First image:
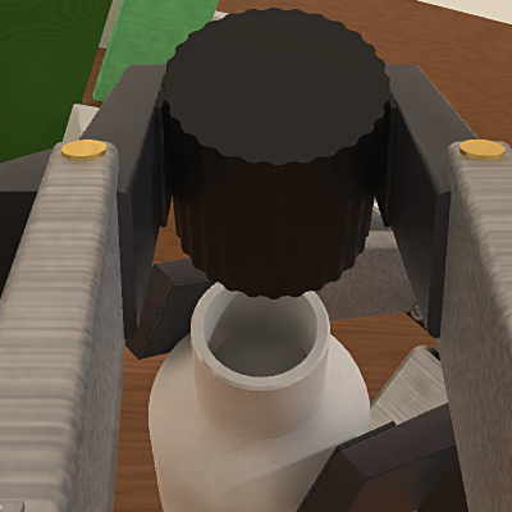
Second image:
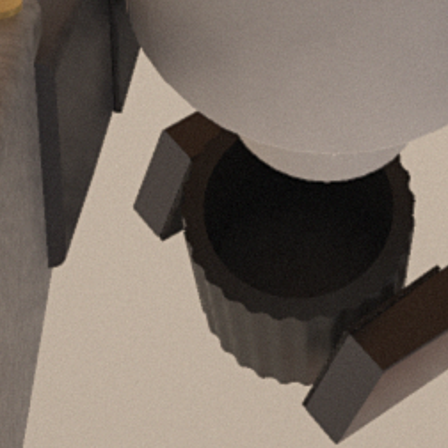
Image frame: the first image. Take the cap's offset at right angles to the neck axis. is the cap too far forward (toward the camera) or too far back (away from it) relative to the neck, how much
too far back, 5.6 mm
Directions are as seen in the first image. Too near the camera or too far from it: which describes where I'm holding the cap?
Too far from it.
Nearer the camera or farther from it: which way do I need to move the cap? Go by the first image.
Nearer the camera.
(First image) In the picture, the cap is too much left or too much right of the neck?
Too much right
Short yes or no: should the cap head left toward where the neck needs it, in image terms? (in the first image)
Yes
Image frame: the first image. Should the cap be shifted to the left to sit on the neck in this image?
Yes
